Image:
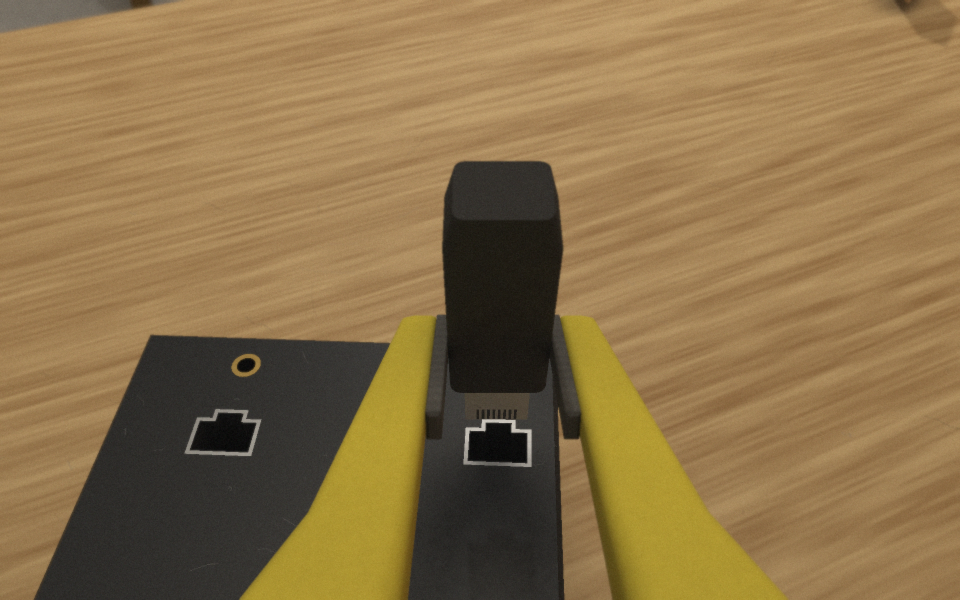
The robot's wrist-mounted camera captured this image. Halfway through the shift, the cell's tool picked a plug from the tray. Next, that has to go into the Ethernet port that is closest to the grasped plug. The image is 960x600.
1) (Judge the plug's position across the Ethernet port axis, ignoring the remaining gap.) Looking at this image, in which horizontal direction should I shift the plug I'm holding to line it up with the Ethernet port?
To the right.

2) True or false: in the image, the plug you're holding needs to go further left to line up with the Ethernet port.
False

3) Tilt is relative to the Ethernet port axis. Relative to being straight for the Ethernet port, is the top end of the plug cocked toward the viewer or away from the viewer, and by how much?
Toward the viewer, 3°

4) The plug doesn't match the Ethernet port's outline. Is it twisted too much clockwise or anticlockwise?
anticlockwise
